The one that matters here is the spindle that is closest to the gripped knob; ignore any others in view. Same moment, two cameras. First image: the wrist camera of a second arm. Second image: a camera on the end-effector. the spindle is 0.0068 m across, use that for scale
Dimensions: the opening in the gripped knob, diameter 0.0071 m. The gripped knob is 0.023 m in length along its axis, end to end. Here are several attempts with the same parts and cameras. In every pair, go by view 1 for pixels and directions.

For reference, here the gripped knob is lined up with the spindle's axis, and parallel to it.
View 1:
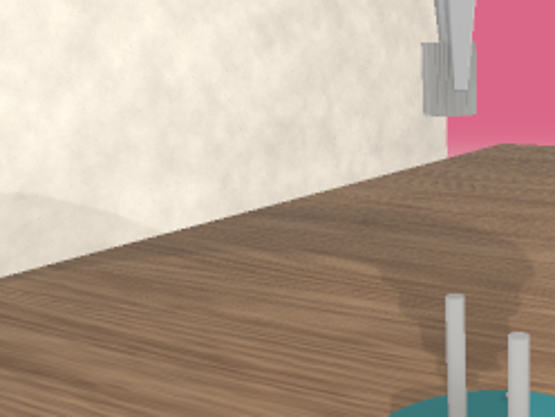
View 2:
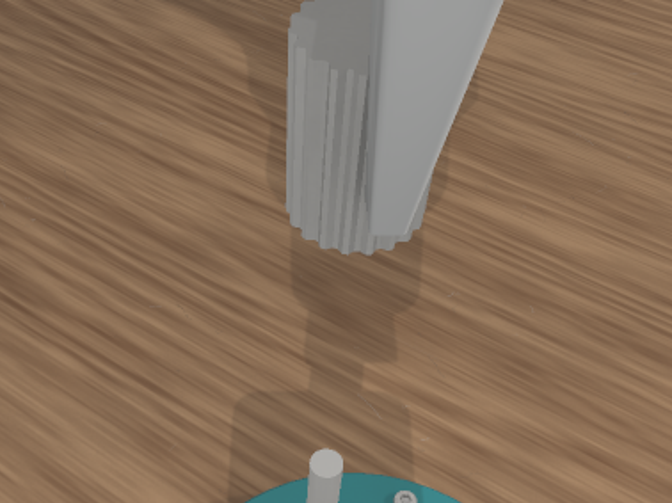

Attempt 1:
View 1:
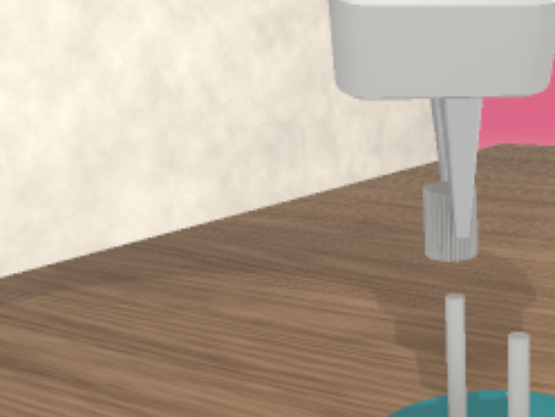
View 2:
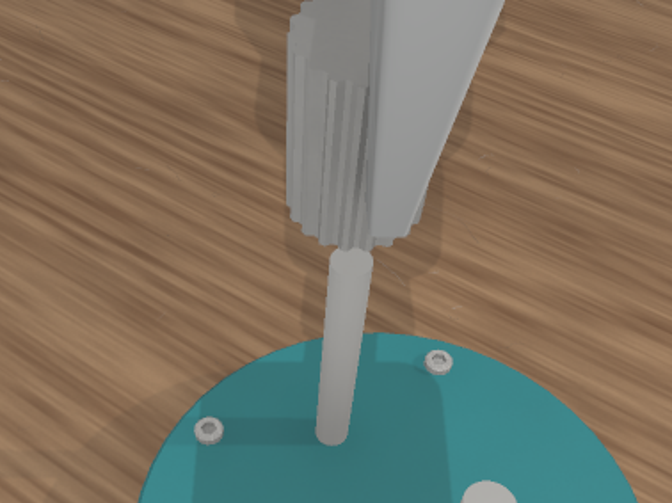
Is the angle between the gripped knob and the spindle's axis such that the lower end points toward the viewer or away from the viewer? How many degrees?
3° away
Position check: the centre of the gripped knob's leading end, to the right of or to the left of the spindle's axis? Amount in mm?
0.7 mm left
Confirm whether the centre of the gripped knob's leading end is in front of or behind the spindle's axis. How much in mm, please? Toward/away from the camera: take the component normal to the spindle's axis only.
6.8 mm in front
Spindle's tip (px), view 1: [454, 296]
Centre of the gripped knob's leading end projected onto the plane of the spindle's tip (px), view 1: [452, 302]

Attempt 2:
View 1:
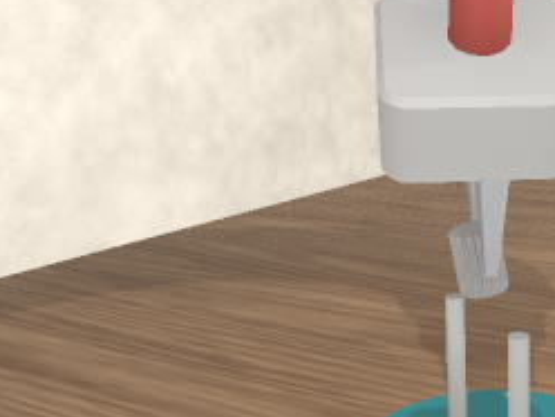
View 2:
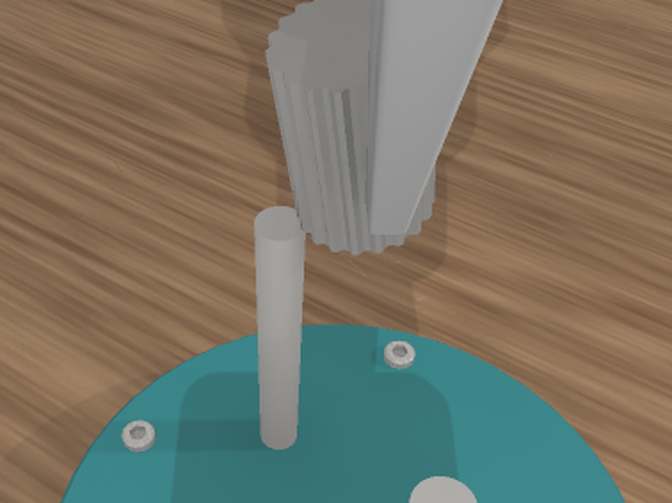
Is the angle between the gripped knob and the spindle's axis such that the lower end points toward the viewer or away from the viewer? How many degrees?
5° away
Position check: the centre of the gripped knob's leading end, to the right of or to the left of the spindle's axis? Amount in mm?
10.8 mm right
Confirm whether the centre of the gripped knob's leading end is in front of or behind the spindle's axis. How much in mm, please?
2.8 mm behind
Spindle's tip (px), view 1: [454, 296]
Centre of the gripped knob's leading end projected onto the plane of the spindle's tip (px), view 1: [484, 293]
